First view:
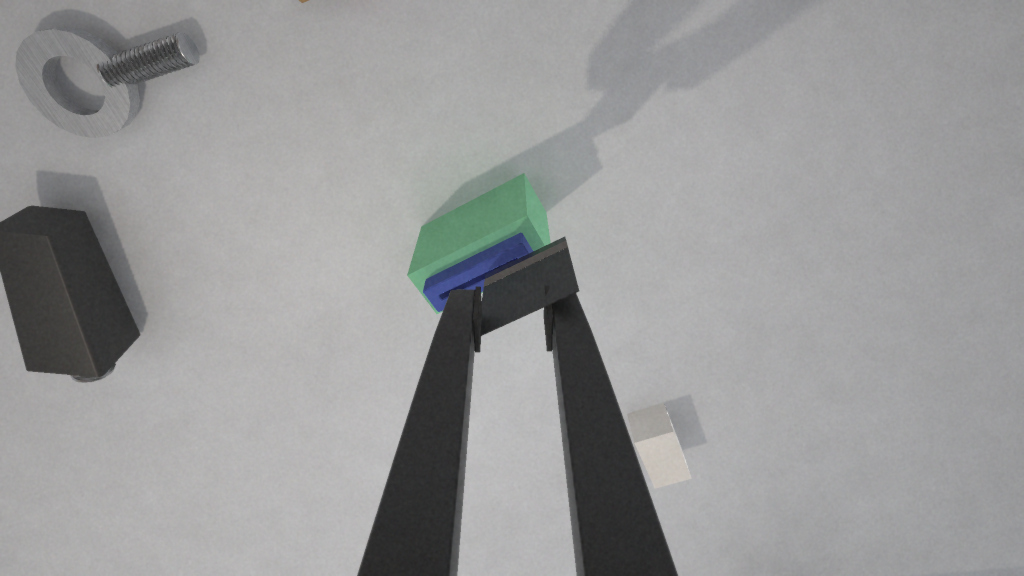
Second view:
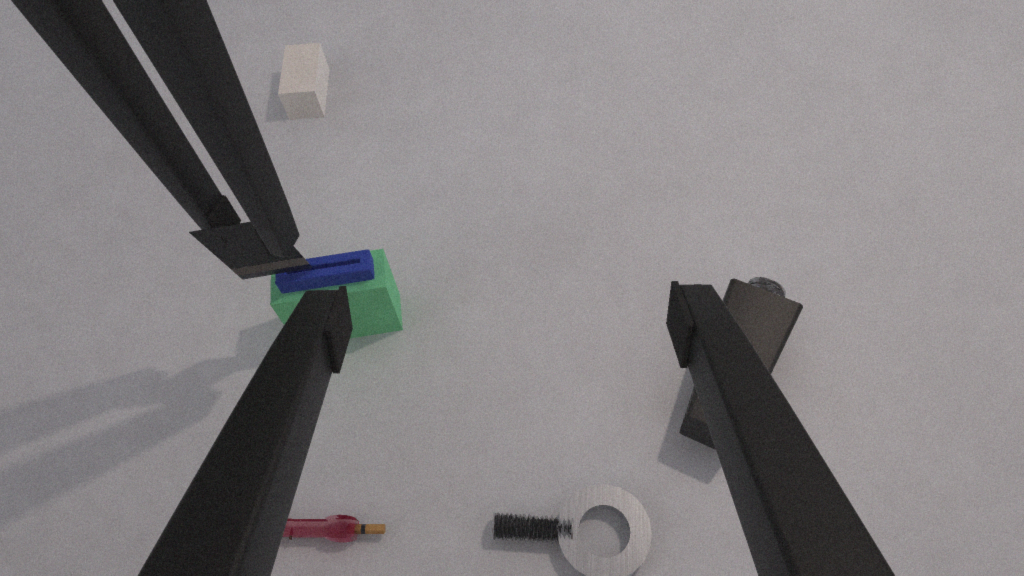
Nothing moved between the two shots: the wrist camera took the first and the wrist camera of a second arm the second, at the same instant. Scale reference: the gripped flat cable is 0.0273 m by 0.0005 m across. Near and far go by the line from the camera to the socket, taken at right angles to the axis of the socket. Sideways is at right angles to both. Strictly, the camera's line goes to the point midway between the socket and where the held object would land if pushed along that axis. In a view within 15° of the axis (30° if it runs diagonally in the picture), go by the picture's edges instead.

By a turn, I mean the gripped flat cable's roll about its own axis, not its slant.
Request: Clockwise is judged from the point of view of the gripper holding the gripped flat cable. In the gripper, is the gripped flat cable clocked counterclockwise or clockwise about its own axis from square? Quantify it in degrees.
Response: Counterclockwise, 26°

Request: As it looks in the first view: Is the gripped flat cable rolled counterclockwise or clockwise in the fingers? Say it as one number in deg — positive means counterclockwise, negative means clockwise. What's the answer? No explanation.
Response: +26

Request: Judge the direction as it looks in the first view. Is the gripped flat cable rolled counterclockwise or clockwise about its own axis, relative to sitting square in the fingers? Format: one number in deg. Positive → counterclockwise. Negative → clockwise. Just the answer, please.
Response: +26

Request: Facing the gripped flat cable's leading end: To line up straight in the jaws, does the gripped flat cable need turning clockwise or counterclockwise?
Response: Counterclockwise
